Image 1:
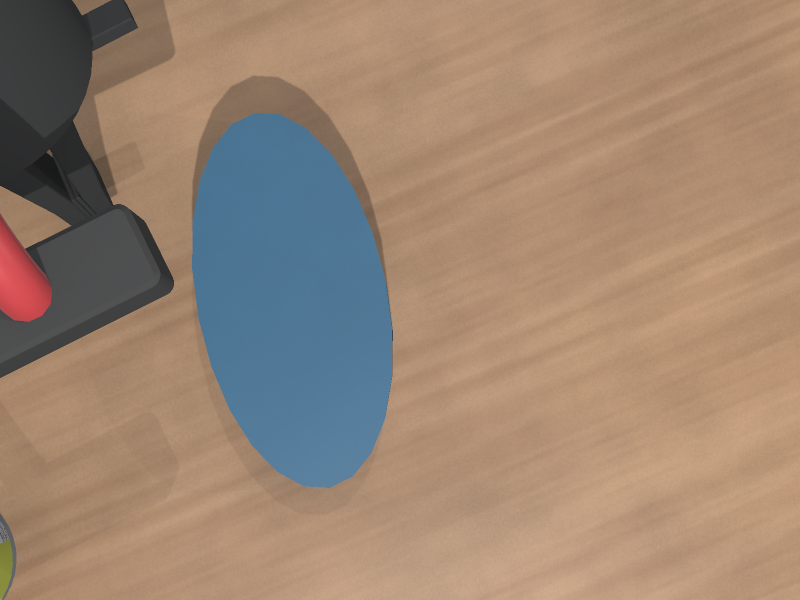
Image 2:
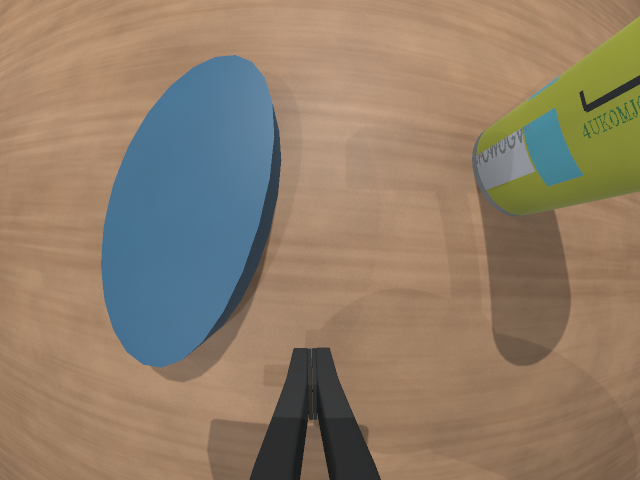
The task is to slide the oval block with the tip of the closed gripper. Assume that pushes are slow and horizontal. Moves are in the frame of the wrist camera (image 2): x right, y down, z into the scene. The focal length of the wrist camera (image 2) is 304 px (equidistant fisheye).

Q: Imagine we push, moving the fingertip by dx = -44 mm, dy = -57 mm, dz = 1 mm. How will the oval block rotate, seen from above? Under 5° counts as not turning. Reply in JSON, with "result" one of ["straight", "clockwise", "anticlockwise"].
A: {"result": "straight"}

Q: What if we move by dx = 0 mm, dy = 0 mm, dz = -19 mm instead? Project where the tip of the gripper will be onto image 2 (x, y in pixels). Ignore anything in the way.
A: (310, 387)
